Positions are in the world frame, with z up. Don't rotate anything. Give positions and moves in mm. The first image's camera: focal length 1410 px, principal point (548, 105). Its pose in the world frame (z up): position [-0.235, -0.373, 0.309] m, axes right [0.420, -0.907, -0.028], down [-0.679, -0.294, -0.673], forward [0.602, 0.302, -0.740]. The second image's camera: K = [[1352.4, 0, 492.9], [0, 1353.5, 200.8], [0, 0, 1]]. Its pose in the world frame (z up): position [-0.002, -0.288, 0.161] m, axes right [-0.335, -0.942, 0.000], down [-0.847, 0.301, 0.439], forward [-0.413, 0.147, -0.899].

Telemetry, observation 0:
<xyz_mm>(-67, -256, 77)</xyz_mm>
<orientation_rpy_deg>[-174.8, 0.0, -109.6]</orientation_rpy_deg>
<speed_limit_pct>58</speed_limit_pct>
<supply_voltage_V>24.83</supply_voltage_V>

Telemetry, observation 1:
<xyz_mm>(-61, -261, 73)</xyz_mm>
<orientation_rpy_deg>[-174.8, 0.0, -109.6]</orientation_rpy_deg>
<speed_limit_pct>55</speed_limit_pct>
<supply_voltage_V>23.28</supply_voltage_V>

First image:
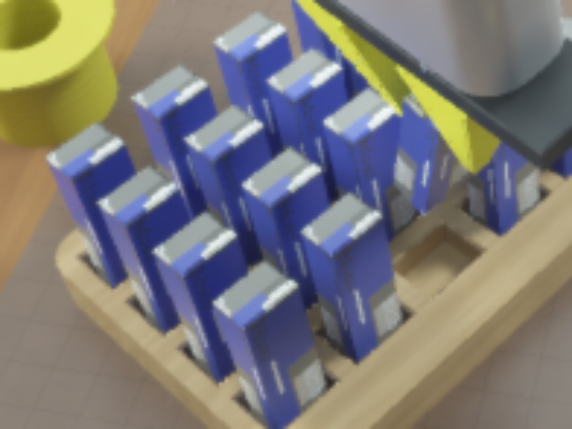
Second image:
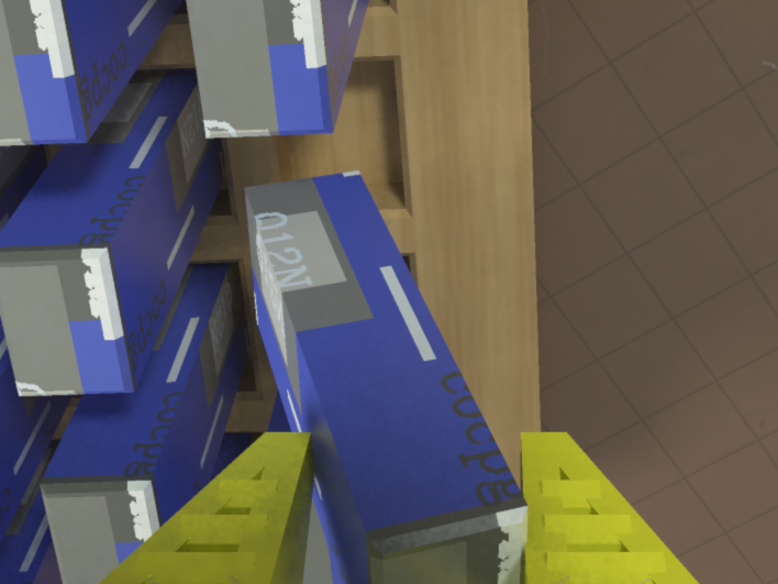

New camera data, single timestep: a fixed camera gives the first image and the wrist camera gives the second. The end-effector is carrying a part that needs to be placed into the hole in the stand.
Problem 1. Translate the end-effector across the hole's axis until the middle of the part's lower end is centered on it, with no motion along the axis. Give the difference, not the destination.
(-2, 1, 0)

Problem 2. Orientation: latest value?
[-174.8, 0.0, -109.6]

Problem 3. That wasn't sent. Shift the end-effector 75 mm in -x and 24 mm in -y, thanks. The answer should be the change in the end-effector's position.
(-75, -24, 0)

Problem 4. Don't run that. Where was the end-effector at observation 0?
(-67, -256, 77)

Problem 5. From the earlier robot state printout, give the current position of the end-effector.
(-61, -261, 73)
